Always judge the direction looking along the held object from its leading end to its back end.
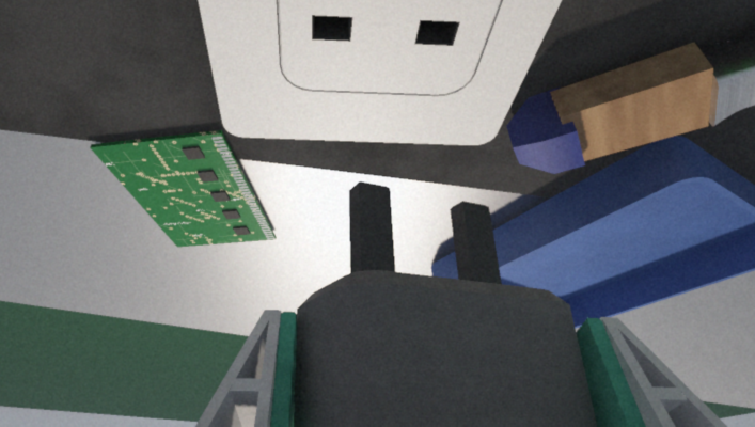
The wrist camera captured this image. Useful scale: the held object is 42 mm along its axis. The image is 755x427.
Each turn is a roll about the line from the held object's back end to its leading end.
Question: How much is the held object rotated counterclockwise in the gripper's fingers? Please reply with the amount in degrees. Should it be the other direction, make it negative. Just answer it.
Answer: 23
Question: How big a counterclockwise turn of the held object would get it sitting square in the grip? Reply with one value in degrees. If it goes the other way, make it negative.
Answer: -23
